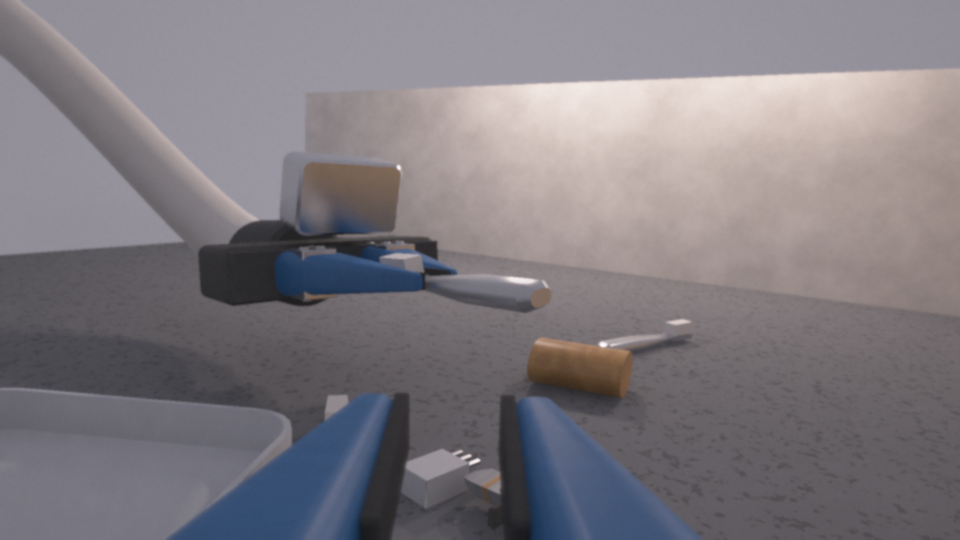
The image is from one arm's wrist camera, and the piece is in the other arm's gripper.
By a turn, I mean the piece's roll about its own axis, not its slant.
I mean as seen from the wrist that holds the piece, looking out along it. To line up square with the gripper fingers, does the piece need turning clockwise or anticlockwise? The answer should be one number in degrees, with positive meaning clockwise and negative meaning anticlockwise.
-8
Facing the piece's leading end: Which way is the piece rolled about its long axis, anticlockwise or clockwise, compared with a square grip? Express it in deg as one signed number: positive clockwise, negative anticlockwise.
-8
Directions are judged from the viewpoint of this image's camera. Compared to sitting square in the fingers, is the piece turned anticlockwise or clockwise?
Anticlockwise
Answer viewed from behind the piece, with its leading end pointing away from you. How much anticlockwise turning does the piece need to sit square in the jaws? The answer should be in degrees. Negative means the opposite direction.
8
